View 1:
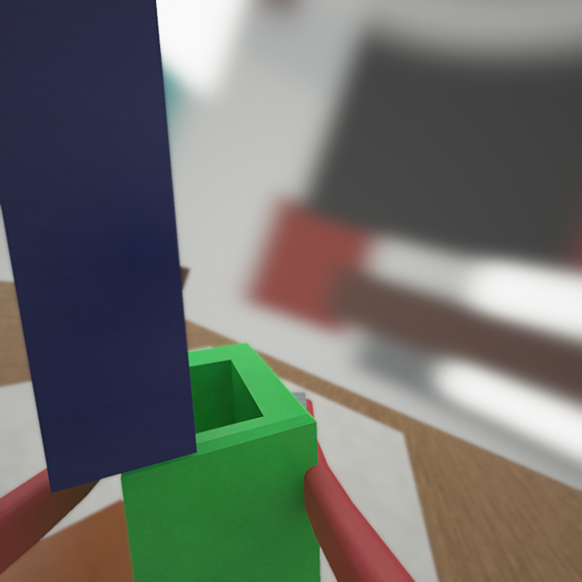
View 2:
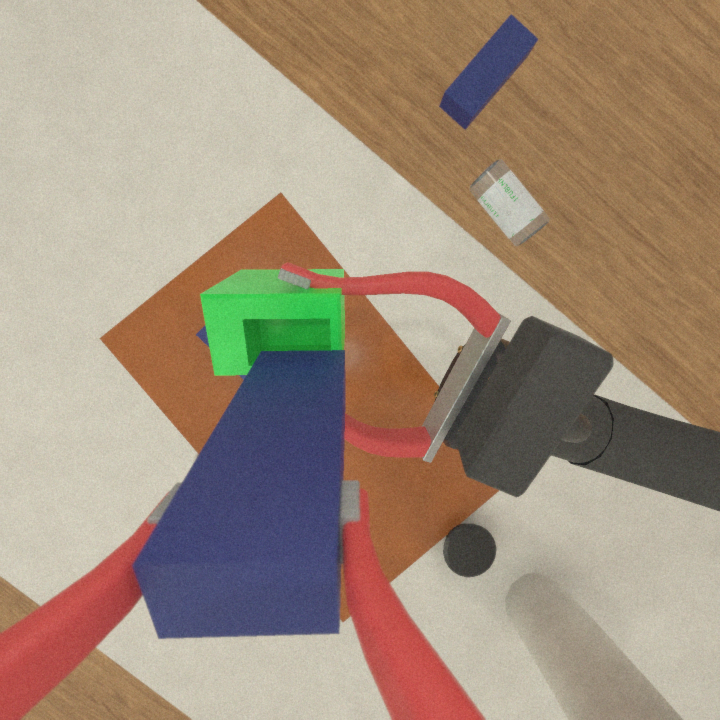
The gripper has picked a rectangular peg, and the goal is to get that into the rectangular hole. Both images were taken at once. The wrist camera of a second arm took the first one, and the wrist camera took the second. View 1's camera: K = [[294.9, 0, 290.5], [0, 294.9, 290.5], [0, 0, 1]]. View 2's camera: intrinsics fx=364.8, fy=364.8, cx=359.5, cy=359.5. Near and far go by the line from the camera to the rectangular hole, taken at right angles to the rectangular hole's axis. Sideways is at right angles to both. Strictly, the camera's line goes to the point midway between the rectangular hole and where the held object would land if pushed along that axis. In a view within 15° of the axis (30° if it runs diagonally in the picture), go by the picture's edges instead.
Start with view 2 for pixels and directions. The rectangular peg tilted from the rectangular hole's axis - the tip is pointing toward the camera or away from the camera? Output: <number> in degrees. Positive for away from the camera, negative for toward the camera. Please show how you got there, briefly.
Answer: If it were straight, the rectangular peg would be seen about 26° from end-on
It's seen about 26° from end-on
Its rear end leans 26 - 26 = 0°
So: 0

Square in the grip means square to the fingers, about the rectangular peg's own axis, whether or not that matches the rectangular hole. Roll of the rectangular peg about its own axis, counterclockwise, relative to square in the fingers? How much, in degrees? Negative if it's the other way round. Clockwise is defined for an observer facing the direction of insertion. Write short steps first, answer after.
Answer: Across its tip, its midline runs from [263, 373] to [345, 372]
Square in the fingers, that would run from [263, 373] to [345, 372]
So it's rolled about 0°
So: 0

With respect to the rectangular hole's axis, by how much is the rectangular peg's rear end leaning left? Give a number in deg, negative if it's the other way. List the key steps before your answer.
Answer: Tip at [304, 372]
50 mm back along its center line: [288, 430]
If it were straight, that would be at [288, 430]
The difference has a component of 0.9 px right
At about 2.73 px/mm, that's 0.9 / 2.73 = 0.3 mm
Its rear end leans asin(0.3 / 50) = 0° that way
So: 0

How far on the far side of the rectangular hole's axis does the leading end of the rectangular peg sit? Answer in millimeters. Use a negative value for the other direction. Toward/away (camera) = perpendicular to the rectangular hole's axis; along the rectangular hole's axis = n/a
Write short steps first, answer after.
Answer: View 2: tip at [304, 372], rectangular hole at [288, 343]
View 1: tip at [139, 414], rectangular hole at [202, 390]
Let g be the gap along the axis, d the offset away from view 2's camera, and s the offset to the right in view 2
s ≈ 12.2 mm
In view 2 it looks 10.0 mm out along the axis: 0.39 g + 0.92 d - 0.08 s = 10.0
In view 1 it looks -3.1 mm out along the axis: 0.9 g + 0.13 d - 0.41 s = -3.1
Solving: g = 0.4 mm, d = 11.8 mm
So: +11.8

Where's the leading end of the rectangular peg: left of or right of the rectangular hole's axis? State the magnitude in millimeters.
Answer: Right, 12.2 mm

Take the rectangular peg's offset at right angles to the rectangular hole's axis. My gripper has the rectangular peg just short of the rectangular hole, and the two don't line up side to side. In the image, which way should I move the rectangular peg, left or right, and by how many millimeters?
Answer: Left, 12.2 mm
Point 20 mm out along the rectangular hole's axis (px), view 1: [197, 322]
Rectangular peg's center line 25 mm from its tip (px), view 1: [127, 315]
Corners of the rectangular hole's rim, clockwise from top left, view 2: [242, 319], [329, 318], [331, 365], [248, 366]
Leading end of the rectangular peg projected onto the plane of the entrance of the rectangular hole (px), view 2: [304, 372]
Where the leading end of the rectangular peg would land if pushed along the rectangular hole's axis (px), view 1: [139, 415]

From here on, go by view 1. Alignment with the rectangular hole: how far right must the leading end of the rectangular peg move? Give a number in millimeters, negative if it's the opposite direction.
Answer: +15.8

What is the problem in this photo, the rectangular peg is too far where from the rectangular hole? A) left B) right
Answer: A
